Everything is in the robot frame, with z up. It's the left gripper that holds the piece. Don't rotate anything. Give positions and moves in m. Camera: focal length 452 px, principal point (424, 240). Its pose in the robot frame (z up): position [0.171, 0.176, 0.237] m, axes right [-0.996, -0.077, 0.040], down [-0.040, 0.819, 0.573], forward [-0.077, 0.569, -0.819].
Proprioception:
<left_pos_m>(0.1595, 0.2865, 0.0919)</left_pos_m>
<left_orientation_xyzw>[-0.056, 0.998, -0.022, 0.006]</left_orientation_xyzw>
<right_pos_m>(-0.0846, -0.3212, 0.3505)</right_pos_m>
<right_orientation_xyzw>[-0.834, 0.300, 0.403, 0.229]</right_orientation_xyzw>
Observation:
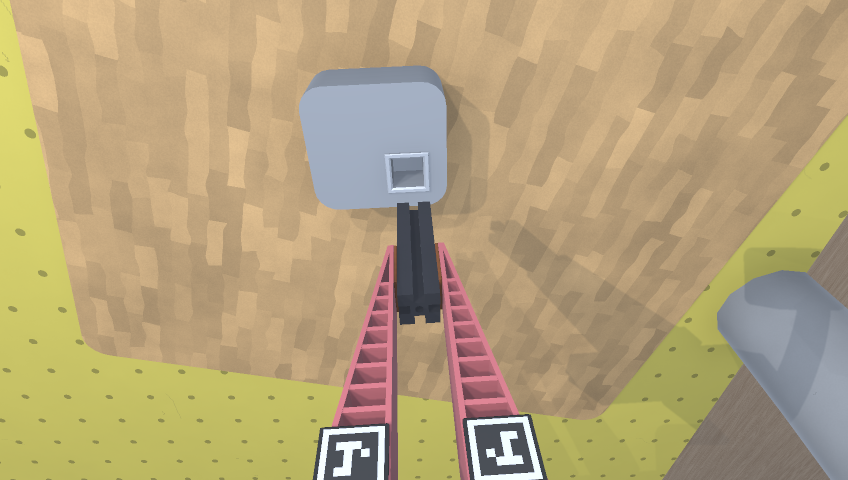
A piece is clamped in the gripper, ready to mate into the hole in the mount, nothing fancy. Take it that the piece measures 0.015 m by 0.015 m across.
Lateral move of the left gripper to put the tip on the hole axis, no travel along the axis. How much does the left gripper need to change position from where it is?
(0.0031, -0.0068, 0.0000)
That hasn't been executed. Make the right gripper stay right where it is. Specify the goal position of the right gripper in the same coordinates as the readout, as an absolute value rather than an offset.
(-0.0846, -0.3212, 0.3505)
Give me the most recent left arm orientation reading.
[-0.056, 0.998, -0.022, 0.006]
